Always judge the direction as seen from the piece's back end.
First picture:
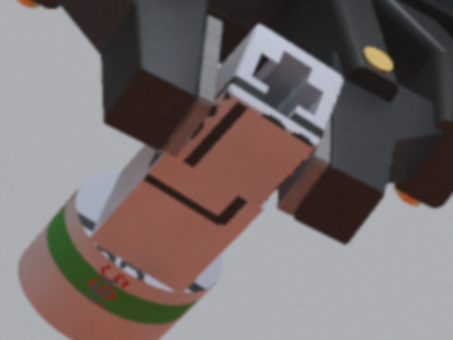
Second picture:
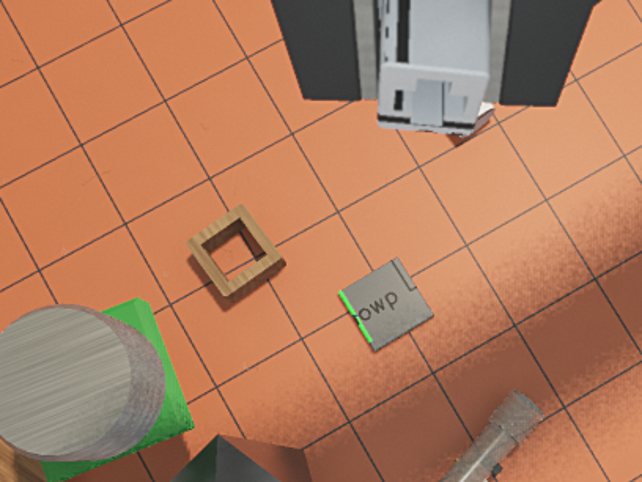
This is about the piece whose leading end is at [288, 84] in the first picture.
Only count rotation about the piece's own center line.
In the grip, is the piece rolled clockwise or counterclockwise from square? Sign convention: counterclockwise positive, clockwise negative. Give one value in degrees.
6
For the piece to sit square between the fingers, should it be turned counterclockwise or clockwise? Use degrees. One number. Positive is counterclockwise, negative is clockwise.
-6
